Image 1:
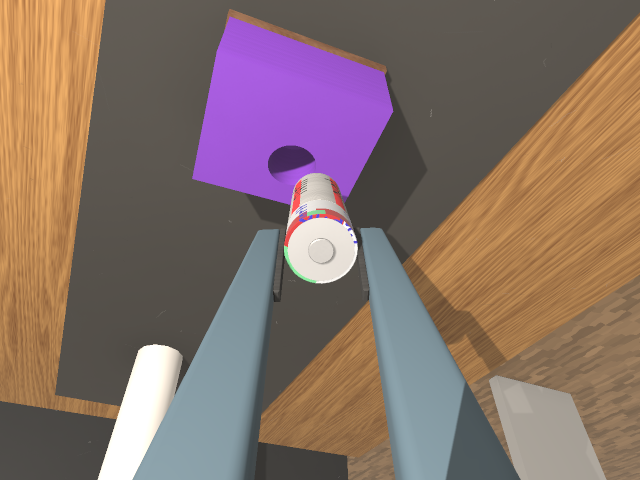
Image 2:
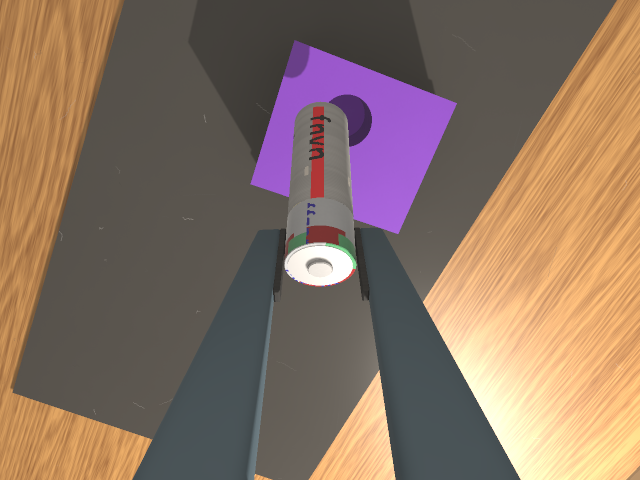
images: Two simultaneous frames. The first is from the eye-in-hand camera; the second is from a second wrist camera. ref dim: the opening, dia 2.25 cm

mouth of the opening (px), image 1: (292, 165)
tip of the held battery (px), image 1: (316, 196)
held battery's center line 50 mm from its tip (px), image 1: (319, 229)
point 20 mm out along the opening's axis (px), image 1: (290, 193)
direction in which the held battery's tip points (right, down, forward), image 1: [-0.03, -0.31, 0.95]
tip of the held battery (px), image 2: (321, 124)
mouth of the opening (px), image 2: (346, 121)
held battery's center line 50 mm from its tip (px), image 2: (320, 216)
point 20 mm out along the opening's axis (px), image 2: (349, 127)
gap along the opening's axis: 21 mm
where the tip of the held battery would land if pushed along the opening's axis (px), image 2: (320, 118)
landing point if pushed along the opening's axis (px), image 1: (316, 167)
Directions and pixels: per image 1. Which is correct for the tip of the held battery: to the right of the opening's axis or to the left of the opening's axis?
right
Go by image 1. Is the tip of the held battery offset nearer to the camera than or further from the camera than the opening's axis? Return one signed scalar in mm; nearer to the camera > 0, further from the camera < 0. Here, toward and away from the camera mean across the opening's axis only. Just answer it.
-1
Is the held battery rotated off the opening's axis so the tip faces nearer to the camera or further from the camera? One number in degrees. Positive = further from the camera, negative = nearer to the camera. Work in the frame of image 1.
28
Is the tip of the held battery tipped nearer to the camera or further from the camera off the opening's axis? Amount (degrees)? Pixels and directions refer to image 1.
further, 28°
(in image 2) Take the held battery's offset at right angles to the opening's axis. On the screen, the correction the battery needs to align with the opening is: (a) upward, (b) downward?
(b) downward
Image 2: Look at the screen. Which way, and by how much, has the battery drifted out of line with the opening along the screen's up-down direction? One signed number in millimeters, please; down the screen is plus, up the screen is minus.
-1 mm
